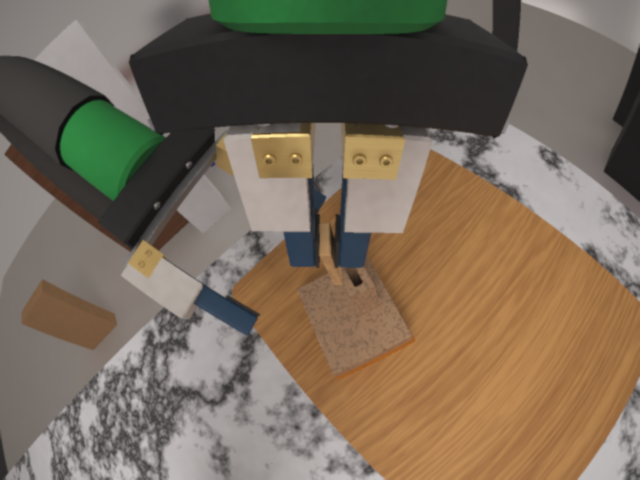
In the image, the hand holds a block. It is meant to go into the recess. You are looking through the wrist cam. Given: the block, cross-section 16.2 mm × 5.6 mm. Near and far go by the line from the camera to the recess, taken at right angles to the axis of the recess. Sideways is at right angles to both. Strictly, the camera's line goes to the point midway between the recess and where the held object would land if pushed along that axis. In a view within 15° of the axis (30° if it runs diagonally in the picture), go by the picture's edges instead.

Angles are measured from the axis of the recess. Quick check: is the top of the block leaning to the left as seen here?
No.
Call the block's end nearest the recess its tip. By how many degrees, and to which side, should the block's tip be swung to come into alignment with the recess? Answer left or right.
3.1 degrees, right
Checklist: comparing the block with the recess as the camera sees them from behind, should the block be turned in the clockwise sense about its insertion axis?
No
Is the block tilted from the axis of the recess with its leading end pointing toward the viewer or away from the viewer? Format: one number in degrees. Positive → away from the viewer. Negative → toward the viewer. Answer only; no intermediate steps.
+12.7
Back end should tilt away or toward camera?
away
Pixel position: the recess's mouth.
(353, 275)
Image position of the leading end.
(337, 274)
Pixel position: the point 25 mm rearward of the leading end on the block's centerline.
(334, 265)
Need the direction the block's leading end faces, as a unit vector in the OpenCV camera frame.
[0.14, 0.33, 0.94]
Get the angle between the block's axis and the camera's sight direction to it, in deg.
13.2 degrees
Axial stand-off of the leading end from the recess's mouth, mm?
11 mm
